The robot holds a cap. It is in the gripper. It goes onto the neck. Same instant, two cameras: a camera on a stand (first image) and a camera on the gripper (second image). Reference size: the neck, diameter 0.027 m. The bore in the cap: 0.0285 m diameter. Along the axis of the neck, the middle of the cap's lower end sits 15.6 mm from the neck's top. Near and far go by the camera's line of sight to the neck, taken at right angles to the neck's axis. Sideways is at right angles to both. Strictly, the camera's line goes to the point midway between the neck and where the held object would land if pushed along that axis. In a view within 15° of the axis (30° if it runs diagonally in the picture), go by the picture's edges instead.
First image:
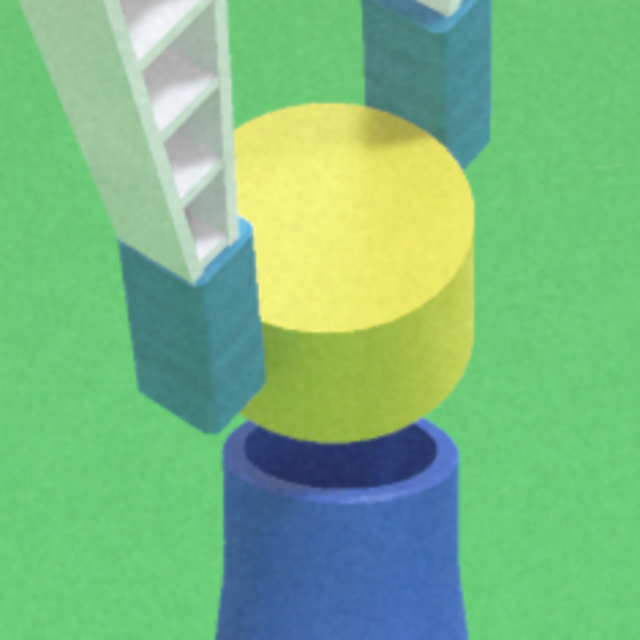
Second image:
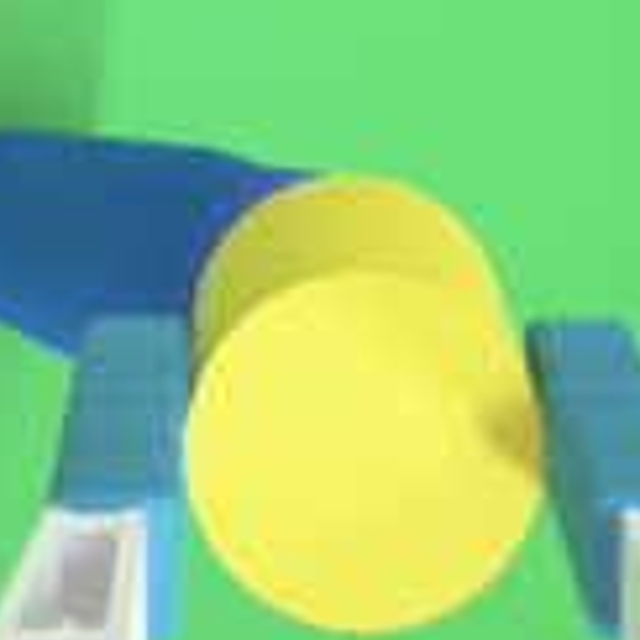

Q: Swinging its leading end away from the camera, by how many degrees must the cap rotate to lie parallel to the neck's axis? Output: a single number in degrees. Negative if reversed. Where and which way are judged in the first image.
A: -32

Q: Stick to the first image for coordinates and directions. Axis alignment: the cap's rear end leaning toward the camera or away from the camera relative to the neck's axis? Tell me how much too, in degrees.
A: 32° toward

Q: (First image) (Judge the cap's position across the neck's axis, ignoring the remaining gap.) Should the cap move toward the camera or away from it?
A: away
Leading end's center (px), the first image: [332, 327]
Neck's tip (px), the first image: [339, 447]
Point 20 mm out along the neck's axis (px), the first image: [338, 286]
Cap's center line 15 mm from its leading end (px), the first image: [328, 247]
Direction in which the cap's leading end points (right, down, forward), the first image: [0.16, 0.67, 0.73]
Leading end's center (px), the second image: [347, 327]
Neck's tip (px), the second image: [293, 299]
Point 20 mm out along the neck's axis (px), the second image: [385, 325]
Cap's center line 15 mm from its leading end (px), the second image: [359, 412]
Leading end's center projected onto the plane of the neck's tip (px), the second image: [278, 307]
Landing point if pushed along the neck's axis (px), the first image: [333, 454]

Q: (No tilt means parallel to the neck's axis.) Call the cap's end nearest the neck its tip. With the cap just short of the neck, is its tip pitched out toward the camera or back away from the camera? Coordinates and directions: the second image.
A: Back away from the camera

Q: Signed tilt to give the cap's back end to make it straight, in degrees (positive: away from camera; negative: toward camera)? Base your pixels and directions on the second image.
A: +19°

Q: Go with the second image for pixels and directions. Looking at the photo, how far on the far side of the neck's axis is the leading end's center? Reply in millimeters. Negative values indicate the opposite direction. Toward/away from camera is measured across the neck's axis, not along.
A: -1.6

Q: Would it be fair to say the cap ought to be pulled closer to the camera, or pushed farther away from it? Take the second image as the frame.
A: pushed
